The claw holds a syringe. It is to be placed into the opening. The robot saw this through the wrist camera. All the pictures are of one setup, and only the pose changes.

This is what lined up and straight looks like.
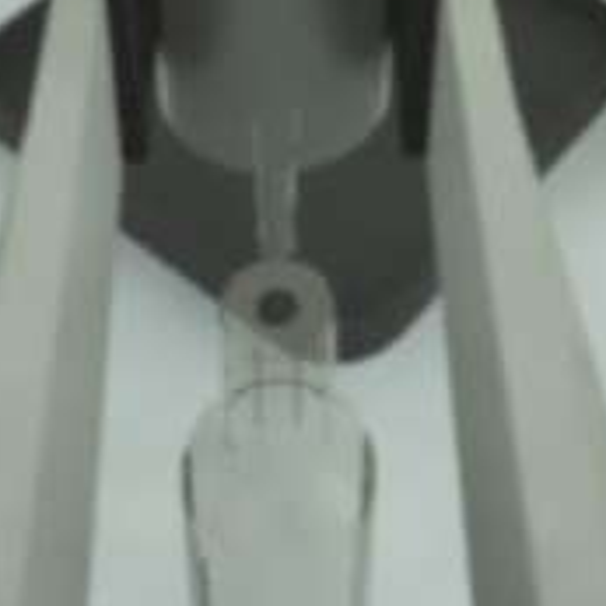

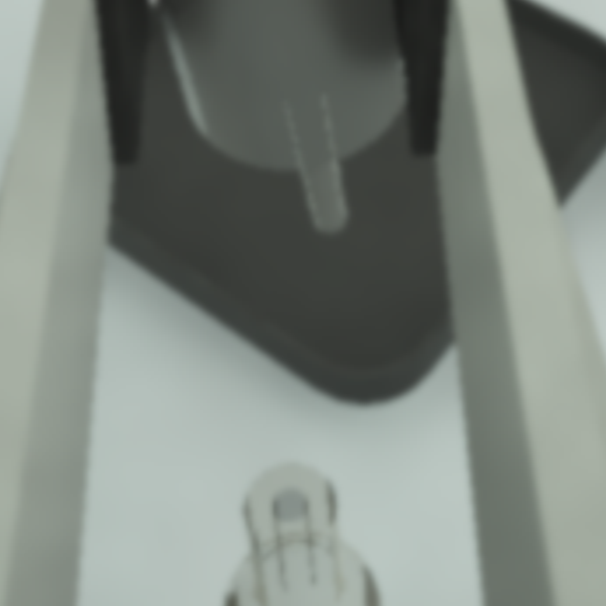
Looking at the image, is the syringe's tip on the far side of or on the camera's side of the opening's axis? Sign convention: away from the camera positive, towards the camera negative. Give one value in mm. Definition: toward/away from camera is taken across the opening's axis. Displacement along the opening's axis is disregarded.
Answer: -2.9
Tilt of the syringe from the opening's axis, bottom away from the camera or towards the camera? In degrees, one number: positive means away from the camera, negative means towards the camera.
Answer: 3
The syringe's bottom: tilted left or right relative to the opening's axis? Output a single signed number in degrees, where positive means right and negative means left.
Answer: 5
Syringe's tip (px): (330, 219)
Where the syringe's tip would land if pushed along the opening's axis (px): (349, 522)
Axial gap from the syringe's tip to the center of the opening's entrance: 58.8 mm

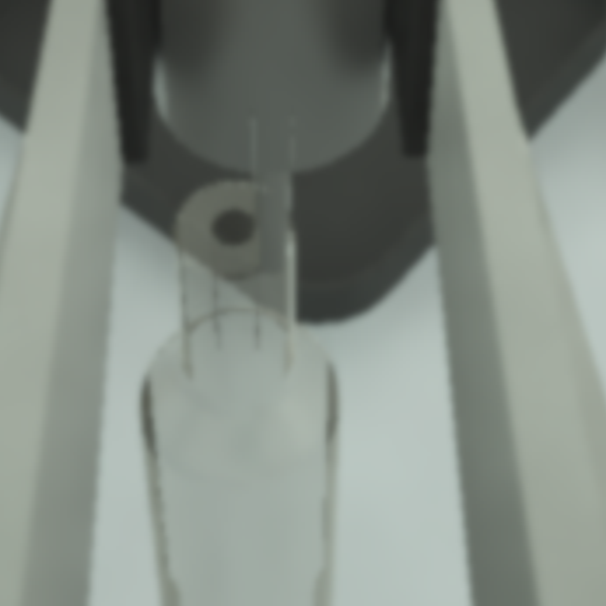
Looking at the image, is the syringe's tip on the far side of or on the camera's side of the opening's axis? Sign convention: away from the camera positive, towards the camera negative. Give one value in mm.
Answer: -4.2
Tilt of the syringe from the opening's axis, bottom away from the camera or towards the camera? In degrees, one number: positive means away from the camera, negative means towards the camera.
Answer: -3
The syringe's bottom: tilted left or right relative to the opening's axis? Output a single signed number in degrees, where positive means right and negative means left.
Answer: -1
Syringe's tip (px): (271, 262)
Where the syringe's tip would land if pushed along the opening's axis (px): (271, 263)
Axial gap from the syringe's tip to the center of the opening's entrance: 0.2 mm

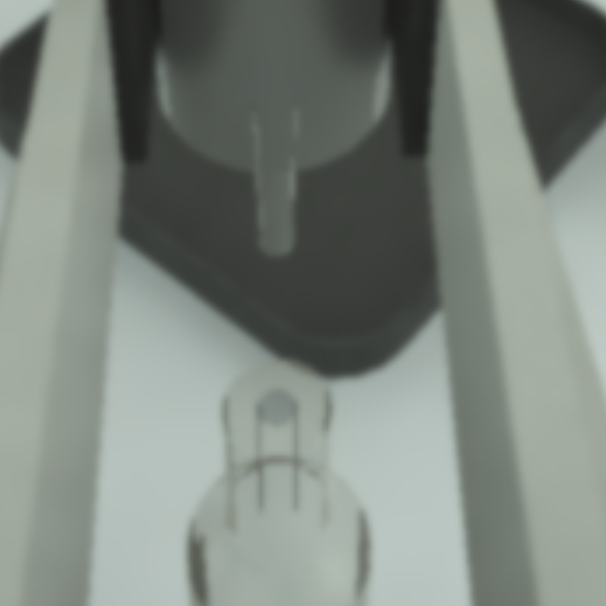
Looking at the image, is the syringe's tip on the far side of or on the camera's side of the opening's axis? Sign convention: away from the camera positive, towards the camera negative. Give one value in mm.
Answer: 2.3
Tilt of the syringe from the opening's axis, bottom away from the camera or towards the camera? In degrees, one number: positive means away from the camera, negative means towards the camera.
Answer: 0
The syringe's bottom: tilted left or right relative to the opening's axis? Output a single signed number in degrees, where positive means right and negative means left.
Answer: 0
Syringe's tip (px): (276, 243)
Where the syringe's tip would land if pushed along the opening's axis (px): (278, 386)
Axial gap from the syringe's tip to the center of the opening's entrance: 23.9 mm

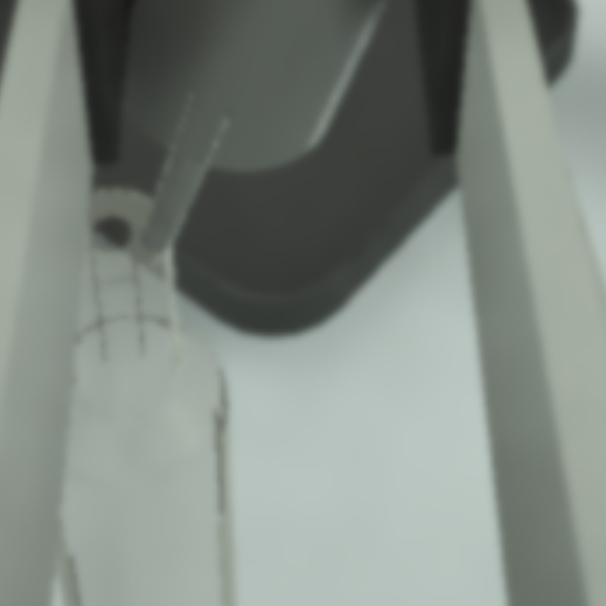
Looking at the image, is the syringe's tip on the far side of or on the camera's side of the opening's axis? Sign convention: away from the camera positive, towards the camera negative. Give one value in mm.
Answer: -5.3
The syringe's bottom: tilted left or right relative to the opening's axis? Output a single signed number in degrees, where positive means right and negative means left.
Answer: -17
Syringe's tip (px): (155, 240)
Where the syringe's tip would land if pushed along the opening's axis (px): (158, 274)
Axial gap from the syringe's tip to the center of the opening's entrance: 5.0 mm

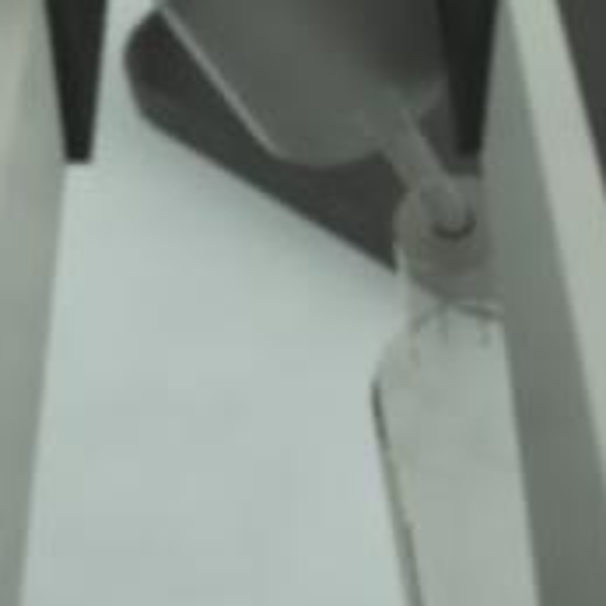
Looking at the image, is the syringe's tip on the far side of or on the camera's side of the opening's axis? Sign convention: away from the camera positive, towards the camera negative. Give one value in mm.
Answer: -1.4
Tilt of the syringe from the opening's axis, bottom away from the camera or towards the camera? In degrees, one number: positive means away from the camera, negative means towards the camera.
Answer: 0
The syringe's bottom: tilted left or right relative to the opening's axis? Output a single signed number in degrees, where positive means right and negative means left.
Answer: 19
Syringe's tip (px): (453, 218)
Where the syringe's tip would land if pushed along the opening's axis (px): (455, 233)
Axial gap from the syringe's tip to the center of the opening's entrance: 2.1 mm

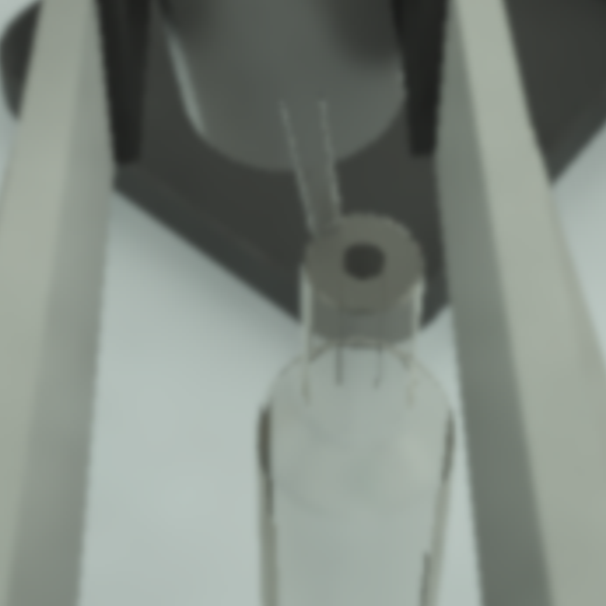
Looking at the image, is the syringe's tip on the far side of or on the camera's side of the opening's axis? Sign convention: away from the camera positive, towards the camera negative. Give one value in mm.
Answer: 2.5
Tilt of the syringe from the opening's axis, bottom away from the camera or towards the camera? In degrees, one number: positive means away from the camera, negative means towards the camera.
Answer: 5
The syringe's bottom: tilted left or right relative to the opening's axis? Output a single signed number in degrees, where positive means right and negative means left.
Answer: 7
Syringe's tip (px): (325, 224)
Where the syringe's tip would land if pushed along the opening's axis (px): (325, 238)
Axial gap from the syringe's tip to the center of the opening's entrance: 2.0 mm

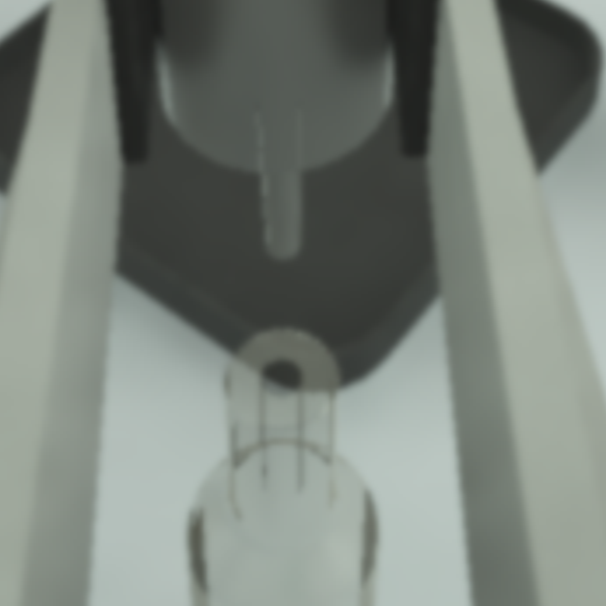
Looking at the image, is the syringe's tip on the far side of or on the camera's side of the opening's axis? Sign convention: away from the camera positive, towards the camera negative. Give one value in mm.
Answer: 2.8
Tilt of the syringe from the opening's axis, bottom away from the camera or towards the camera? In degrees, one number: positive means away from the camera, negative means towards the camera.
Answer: 1
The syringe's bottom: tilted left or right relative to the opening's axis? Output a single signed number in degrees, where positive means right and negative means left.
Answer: 1
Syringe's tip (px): (283, 246)
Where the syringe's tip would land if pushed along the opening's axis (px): (283, 352)
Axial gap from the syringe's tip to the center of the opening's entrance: 16.6 mm
